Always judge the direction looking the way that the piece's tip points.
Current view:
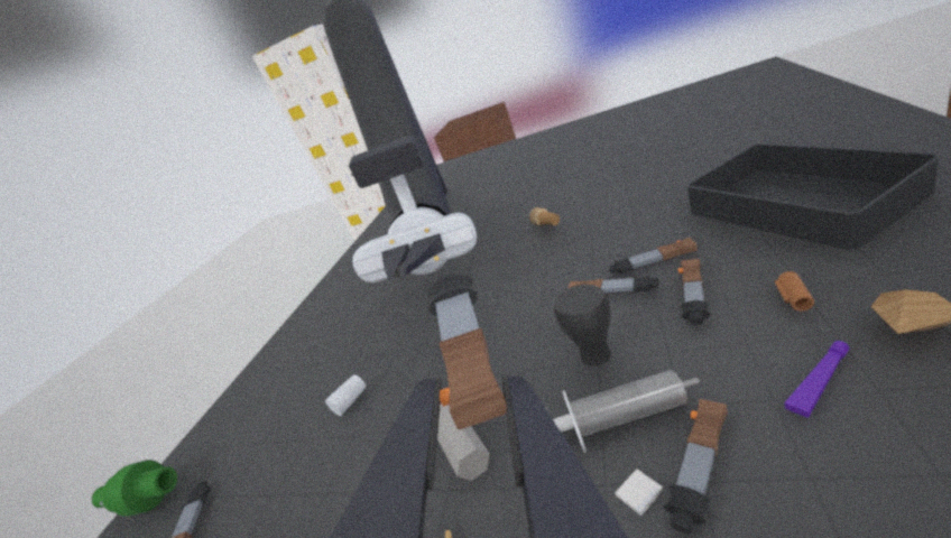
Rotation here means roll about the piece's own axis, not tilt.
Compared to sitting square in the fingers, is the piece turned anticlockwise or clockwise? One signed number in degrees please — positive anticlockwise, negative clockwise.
16
